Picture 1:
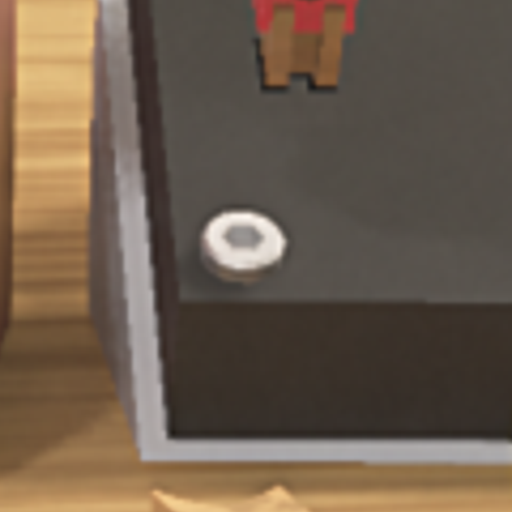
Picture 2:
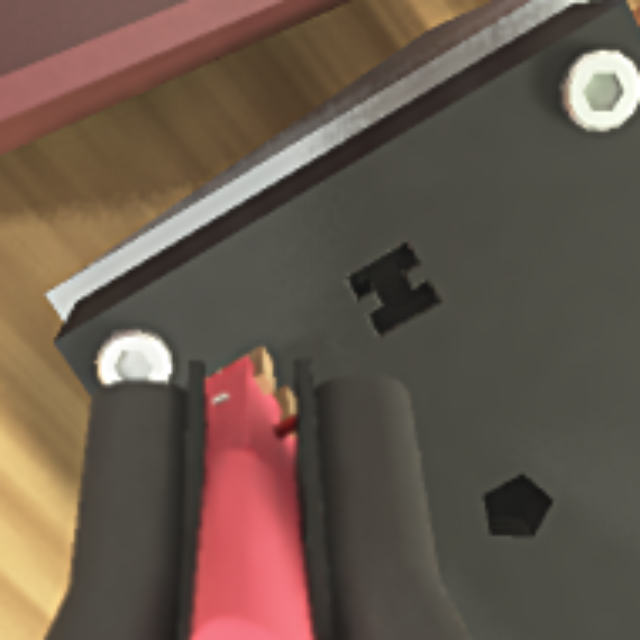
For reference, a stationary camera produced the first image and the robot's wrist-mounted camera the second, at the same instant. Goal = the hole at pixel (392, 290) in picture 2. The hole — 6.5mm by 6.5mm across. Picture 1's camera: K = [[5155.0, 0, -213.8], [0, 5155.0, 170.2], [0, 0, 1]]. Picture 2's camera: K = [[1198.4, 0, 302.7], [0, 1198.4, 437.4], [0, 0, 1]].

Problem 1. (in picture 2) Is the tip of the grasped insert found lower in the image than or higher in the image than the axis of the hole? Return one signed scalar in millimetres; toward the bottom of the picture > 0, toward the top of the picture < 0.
5.6
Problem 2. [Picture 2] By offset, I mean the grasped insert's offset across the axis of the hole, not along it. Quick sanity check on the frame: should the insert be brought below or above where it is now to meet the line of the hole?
Above
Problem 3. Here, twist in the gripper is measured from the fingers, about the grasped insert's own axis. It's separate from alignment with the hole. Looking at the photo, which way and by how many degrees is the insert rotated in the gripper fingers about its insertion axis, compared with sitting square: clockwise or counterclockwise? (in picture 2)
counterclockwise, 30°
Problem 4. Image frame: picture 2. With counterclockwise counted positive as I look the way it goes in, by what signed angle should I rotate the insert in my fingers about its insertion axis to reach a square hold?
-30°
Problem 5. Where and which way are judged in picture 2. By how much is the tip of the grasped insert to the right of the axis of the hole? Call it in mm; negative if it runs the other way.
-13.5
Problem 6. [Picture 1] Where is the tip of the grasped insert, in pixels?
[298, 63]
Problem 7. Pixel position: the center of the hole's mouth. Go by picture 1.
[295, 64]
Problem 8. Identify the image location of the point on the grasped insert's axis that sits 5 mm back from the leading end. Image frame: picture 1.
[303, 17]
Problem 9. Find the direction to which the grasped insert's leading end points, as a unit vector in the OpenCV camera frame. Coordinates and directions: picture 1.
[-0.02, 0.74, 0.67]
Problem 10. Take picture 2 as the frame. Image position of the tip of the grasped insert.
[250, 390]
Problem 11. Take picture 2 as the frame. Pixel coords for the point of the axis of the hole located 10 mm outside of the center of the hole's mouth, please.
[406, 316]
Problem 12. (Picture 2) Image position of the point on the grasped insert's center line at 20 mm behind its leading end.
[251, 477]
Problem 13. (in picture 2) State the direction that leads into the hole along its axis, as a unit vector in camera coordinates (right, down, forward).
[-0.05, -0.34, 0.94]
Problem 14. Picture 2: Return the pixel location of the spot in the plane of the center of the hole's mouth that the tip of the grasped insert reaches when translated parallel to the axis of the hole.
[249, 349]
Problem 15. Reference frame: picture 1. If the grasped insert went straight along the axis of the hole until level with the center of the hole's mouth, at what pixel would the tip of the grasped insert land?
[285, 176]
